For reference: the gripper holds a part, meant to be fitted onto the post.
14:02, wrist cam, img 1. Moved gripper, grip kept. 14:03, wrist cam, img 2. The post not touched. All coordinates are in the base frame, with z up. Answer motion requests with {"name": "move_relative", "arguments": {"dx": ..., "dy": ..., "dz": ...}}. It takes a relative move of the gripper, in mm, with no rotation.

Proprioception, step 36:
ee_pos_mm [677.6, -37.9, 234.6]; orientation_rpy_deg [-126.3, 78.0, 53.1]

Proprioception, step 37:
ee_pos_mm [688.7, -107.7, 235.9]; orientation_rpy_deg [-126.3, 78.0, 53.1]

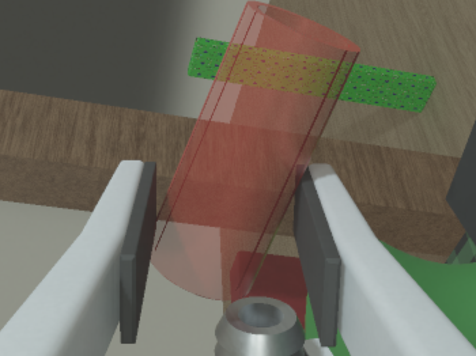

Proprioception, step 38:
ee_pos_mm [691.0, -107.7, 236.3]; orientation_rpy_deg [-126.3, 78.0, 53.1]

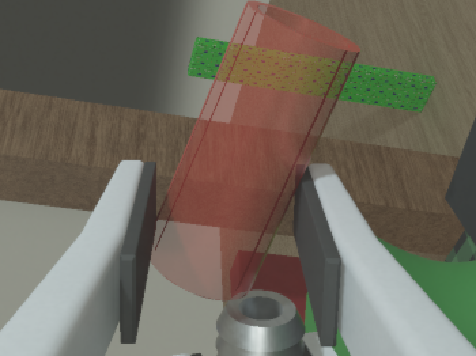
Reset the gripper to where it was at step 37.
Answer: {"name": "move_relative", "arguments": {"dx": -2.3, "dy": 0.0, "dz": -0.4}}
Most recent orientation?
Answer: [-126.3, 78.0, 53.1]
